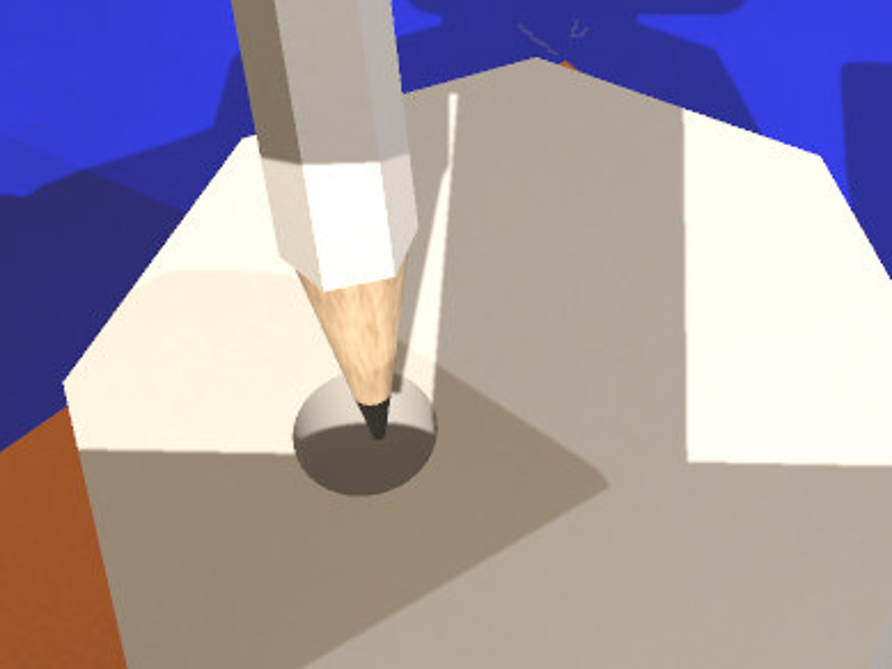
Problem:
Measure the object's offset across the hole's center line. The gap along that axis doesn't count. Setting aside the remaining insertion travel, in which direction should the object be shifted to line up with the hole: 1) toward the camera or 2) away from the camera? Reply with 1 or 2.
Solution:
2

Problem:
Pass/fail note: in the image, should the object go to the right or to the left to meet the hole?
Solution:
To the left

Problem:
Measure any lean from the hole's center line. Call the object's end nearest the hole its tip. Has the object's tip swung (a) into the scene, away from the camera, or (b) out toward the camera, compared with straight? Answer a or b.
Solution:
b

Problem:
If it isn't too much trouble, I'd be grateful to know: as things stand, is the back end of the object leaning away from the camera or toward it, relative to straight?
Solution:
Away
